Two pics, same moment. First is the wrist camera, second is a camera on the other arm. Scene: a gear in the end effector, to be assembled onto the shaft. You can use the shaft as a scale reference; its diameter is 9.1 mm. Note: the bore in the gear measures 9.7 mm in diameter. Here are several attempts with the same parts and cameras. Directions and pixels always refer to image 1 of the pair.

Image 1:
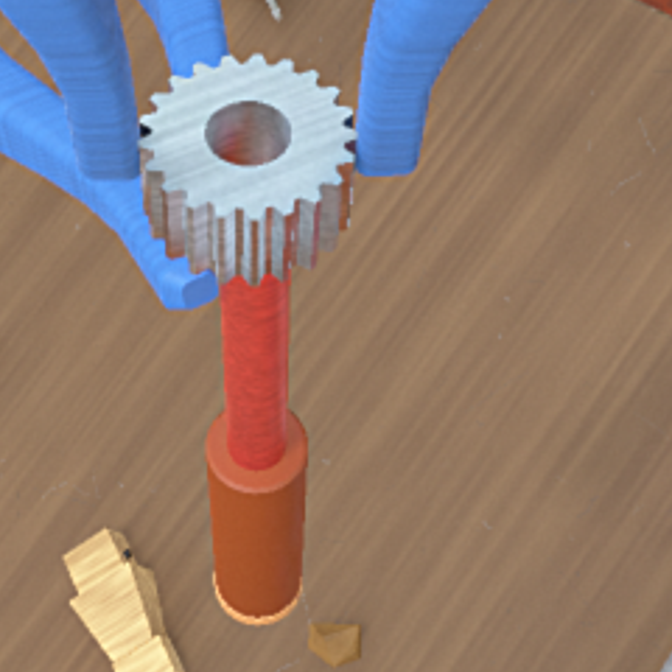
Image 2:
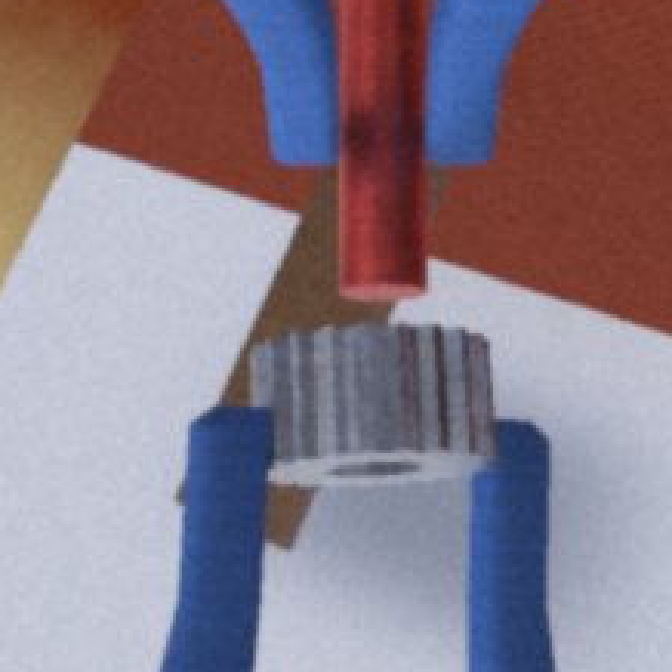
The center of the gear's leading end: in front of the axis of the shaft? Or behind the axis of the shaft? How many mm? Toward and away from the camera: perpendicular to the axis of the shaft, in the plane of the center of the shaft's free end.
2 mm in front
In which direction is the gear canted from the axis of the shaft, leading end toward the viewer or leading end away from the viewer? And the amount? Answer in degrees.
4 degrees toward
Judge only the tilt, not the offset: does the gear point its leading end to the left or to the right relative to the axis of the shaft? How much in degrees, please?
1 degree left
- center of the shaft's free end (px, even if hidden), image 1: (254, 215)
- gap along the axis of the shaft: 6 mm

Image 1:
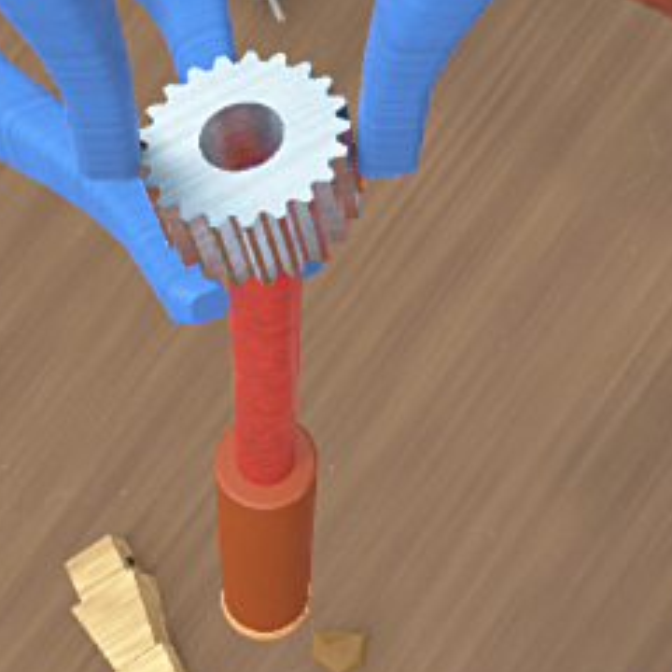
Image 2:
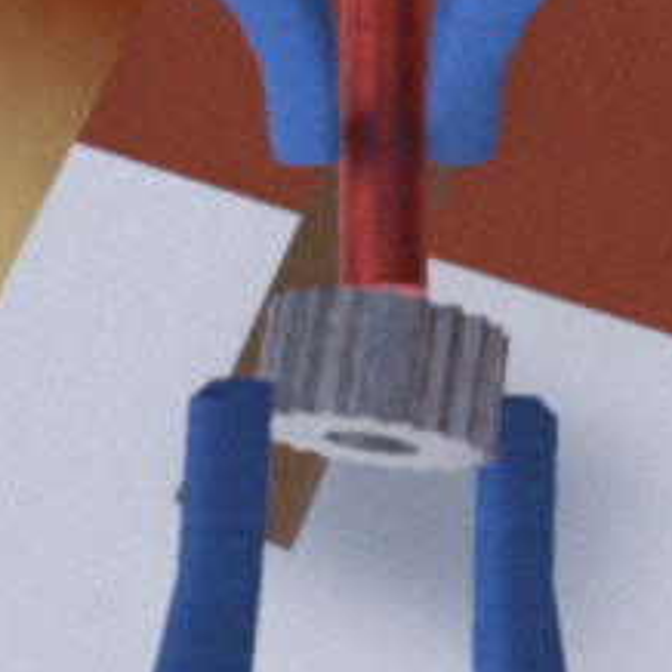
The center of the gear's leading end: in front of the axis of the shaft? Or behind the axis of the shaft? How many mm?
2 mm behind
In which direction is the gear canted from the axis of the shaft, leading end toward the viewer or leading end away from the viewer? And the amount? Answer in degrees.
0 degrees
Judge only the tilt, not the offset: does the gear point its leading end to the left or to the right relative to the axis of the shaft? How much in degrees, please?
10 degrees right
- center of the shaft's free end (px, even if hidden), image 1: (265, 229)
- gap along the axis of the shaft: 3 mm

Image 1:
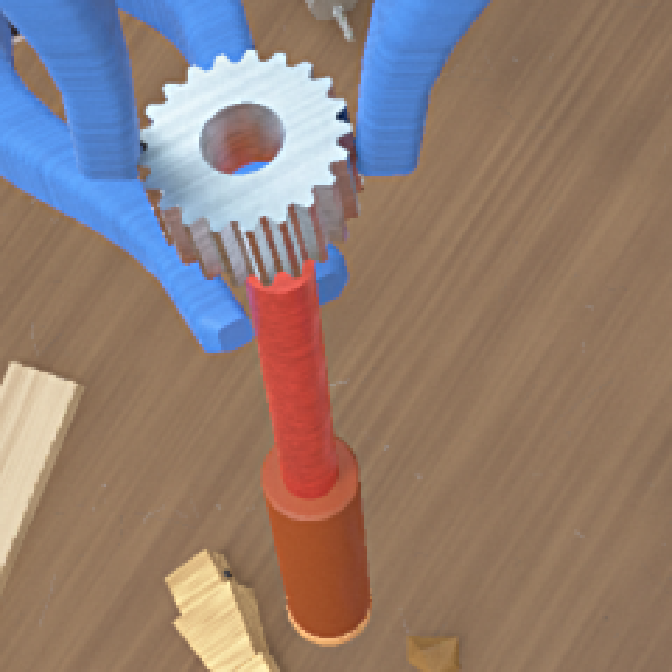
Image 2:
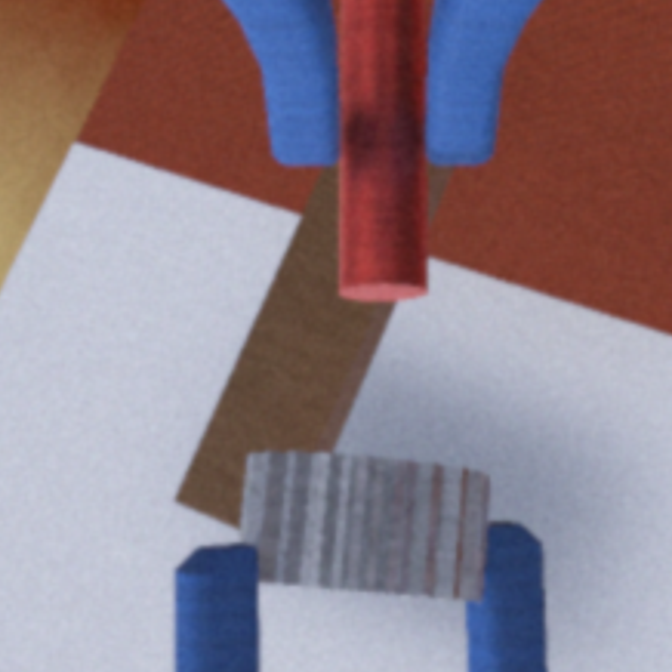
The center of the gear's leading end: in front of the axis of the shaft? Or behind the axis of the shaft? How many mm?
2 mm in front
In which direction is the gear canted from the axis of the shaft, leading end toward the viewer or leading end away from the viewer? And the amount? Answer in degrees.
2 degrees away
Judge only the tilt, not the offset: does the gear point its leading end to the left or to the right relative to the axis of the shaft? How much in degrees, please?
5 degrees right
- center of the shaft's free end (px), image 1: (278, 262)
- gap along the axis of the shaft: 17 mm

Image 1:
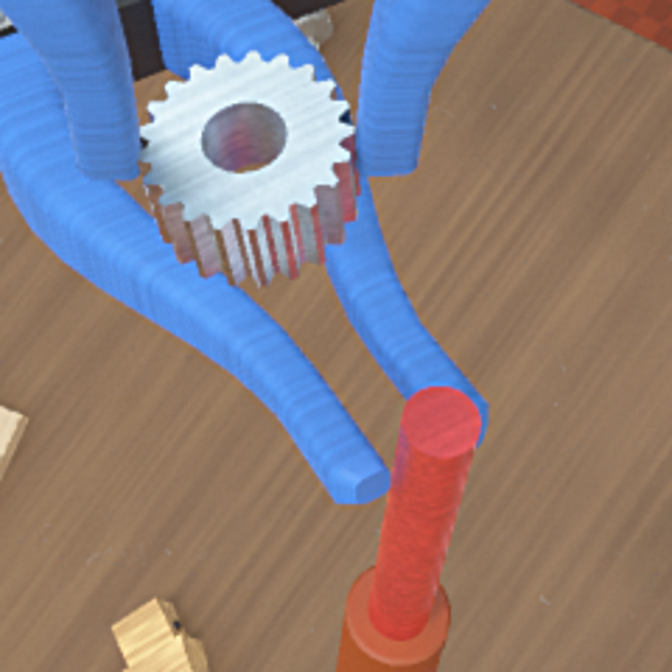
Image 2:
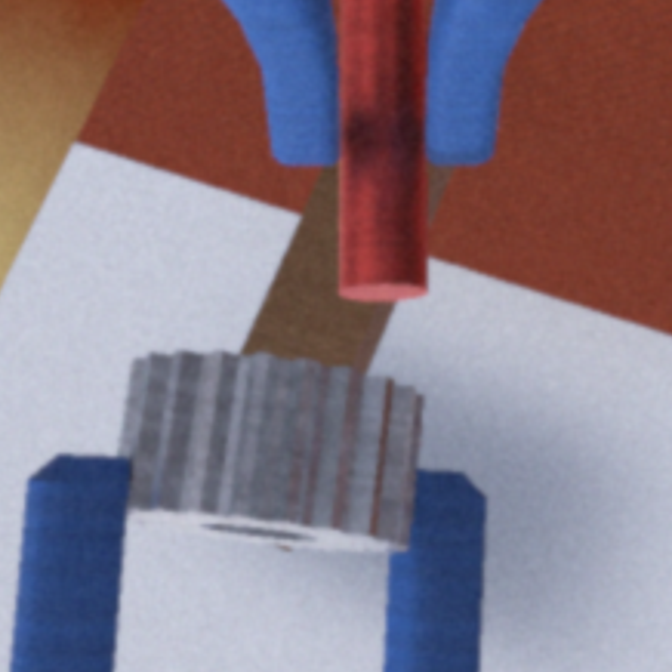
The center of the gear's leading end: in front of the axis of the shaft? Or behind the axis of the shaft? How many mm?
19 mm behind
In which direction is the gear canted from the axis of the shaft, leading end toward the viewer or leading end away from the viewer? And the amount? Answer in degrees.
2 degrees away
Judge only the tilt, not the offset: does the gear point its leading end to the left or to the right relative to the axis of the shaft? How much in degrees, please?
7 degrees right
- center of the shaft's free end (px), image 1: (441, 421)
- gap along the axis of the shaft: 13 mm

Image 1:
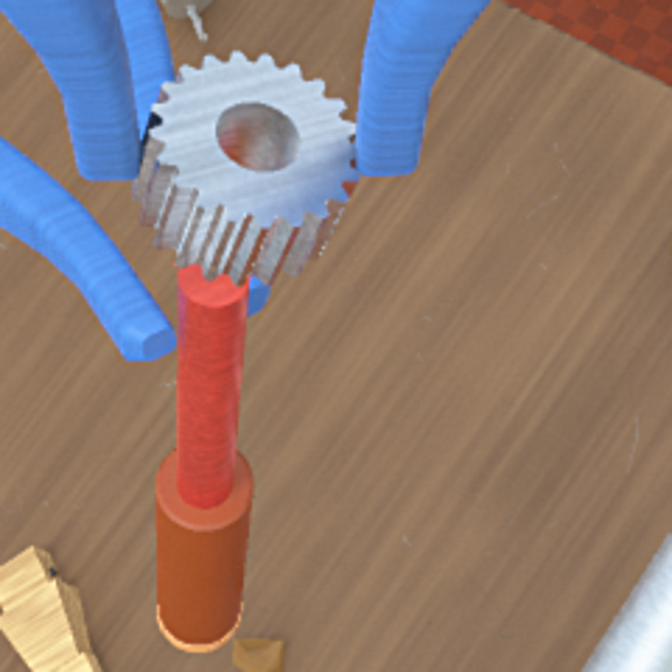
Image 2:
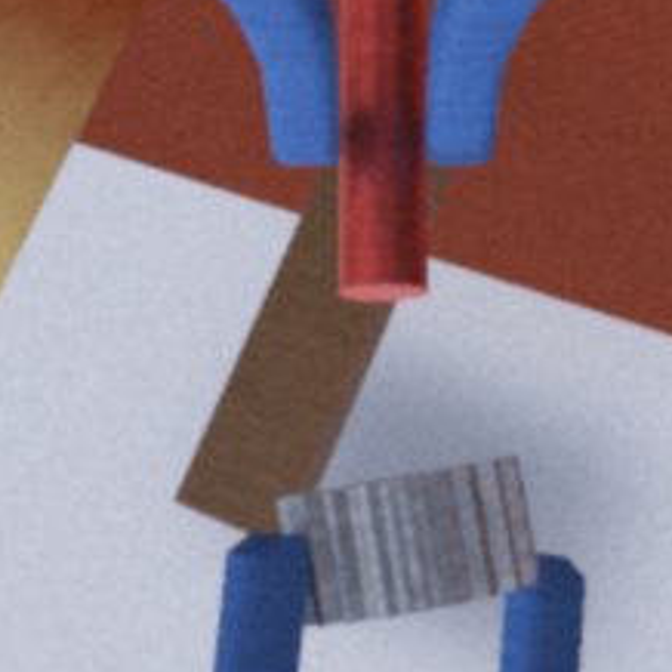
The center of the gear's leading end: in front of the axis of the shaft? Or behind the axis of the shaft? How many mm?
1 mm in front
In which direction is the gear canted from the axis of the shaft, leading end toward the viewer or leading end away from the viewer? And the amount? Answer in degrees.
1 degree toward
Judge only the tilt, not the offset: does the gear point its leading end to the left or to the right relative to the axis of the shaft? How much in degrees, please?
11 degrees left
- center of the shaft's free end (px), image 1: (214, 275)
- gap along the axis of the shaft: 18 mm
